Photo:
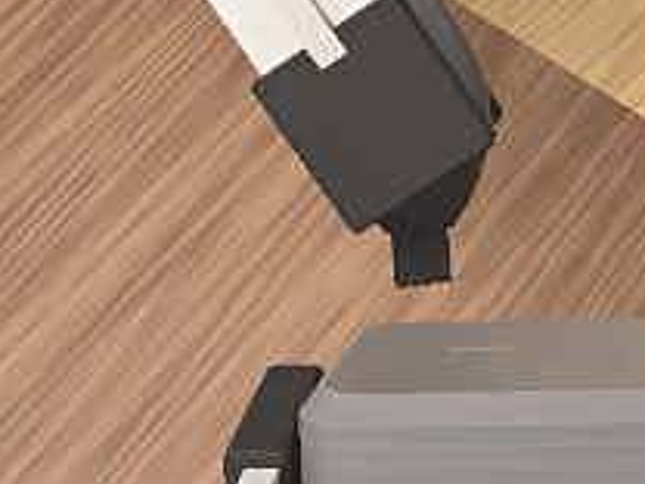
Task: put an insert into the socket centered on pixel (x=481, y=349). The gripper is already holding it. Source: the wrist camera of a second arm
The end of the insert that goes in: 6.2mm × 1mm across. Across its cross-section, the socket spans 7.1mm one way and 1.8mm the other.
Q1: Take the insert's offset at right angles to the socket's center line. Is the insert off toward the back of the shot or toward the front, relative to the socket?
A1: Toward the back

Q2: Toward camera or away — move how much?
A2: 23.3 mm toward the camera.

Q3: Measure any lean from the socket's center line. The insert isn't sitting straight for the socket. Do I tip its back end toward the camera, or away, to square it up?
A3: Away
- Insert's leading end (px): (423,284)
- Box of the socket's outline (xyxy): [442, 346, 519, 351]
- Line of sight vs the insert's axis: 75°
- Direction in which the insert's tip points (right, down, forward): [0.07, 0.98, 0.17]
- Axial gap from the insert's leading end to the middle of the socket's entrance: 0.23 cm
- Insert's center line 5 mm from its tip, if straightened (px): (422,239)
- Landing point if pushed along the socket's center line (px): (424,305)
